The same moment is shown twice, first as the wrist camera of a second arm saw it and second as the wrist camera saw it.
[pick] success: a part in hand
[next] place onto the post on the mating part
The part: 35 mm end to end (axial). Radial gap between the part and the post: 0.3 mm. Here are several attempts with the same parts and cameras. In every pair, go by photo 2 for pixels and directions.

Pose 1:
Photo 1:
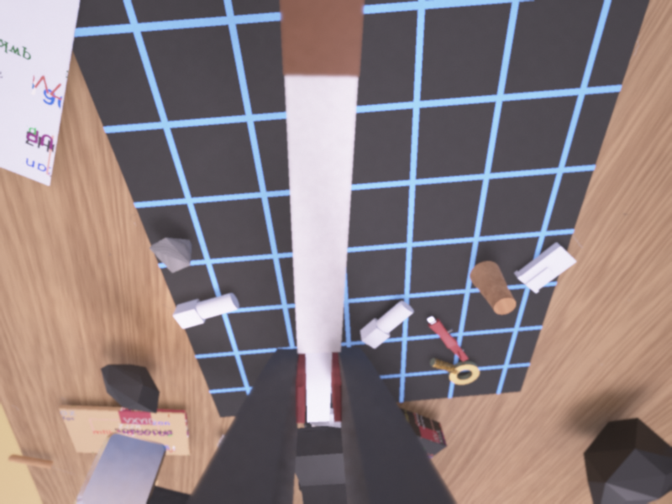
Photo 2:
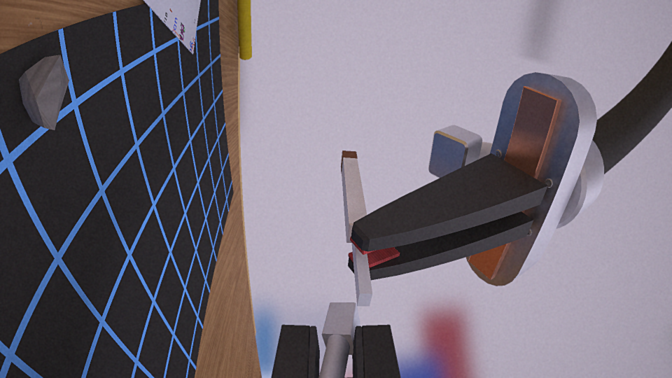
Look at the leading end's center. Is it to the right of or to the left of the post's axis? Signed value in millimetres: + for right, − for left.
-6.9

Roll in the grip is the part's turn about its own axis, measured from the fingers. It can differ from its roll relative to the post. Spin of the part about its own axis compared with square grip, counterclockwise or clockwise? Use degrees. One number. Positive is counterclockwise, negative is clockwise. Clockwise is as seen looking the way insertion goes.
9

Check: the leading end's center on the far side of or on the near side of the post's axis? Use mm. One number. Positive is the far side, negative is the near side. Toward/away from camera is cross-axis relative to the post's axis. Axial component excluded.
3.0

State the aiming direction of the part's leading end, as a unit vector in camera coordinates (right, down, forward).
[0.17, -0.47, 0.87]

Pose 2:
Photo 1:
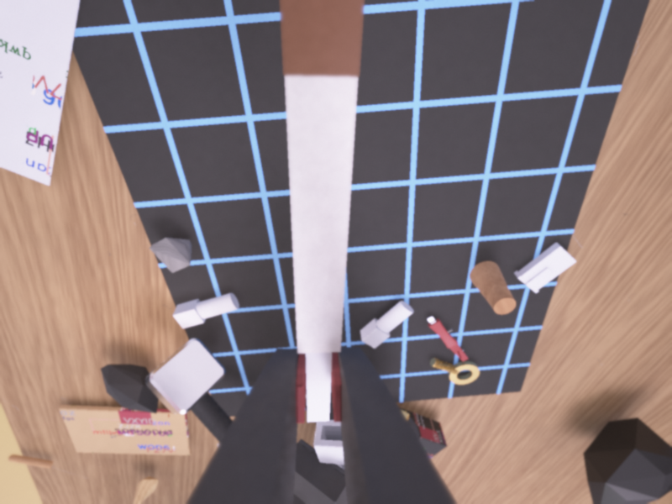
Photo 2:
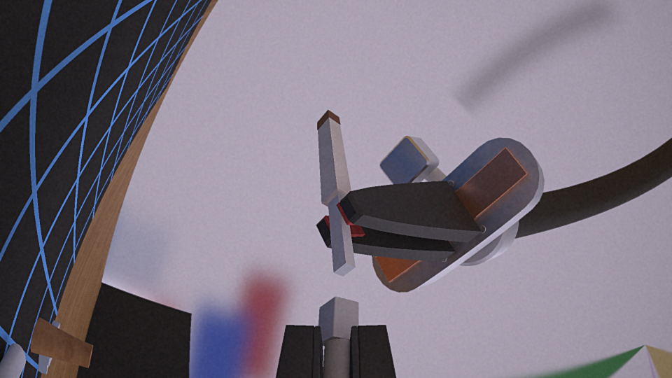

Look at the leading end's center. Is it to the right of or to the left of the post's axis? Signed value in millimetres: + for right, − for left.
-3.1

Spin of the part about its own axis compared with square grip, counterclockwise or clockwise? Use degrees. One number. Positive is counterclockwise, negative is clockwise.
-29

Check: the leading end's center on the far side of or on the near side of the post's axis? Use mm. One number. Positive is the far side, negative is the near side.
3.5

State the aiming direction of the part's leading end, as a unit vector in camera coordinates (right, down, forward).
[0.04, -0.72, 0.69]

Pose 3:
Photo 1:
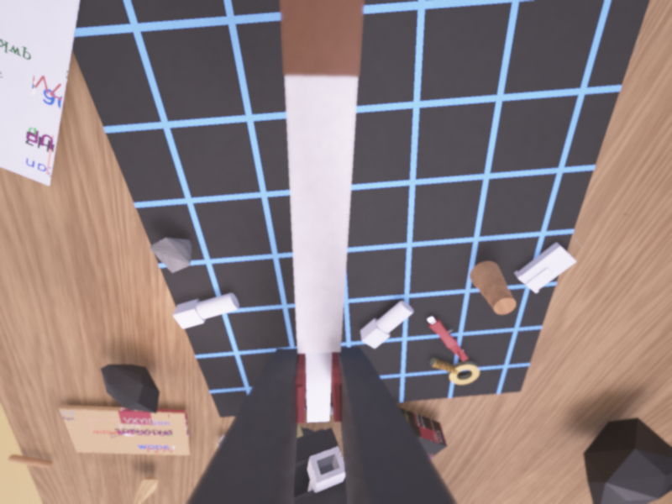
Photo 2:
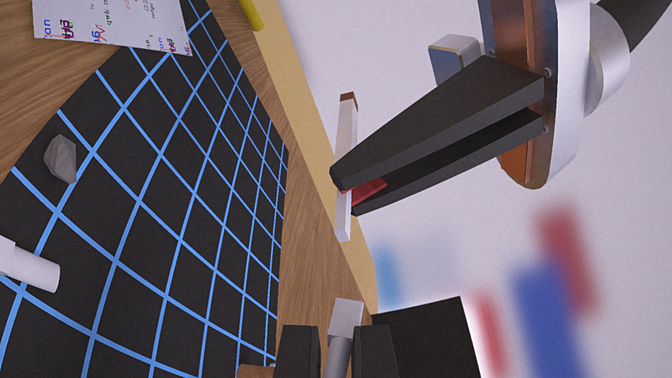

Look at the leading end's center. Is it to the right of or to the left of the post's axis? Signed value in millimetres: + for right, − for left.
3.8

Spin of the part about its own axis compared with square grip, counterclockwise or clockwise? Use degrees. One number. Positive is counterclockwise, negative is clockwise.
0

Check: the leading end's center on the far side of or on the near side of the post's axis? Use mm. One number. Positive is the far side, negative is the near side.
2.5

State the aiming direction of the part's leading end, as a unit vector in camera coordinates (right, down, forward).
[0.20, -0.65, 0.73]

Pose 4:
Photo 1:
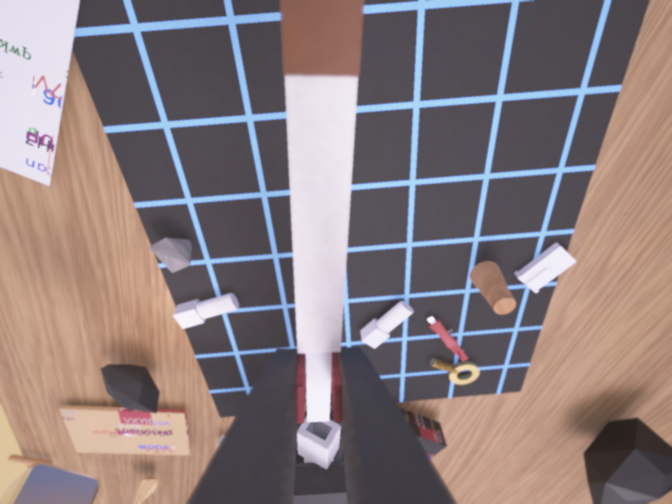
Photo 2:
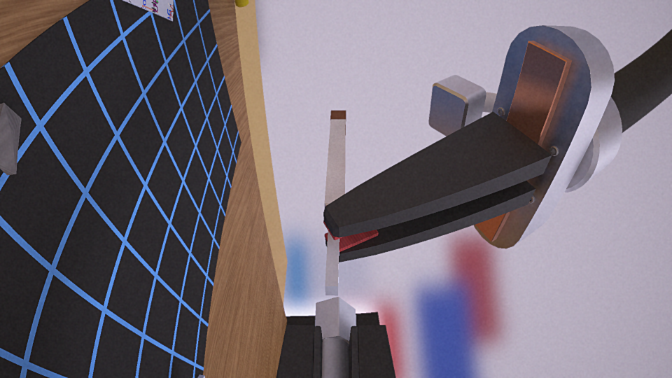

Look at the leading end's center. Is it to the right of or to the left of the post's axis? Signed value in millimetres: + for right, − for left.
1.7

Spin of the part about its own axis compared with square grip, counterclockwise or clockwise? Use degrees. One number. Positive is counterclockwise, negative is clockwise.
32

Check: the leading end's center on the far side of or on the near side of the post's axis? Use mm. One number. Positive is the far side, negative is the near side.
0.2

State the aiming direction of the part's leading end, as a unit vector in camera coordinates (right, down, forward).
[0.00, -0.69, 0.73]

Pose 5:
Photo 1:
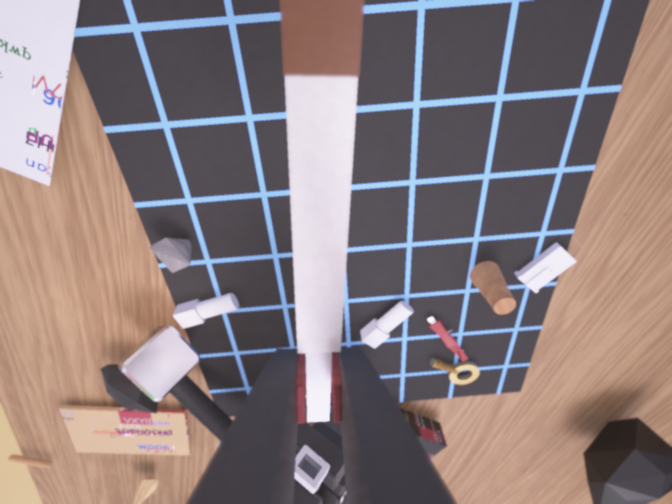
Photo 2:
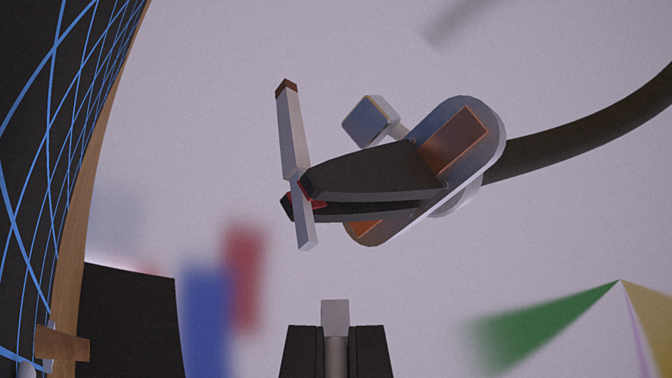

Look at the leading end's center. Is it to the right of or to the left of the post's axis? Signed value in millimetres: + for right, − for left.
5.5

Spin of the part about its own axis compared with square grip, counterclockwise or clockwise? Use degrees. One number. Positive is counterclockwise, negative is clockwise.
1

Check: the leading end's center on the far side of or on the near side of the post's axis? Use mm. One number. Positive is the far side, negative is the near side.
0.9

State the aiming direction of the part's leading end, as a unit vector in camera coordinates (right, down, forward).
[-0.01, -0.63, 0.78]
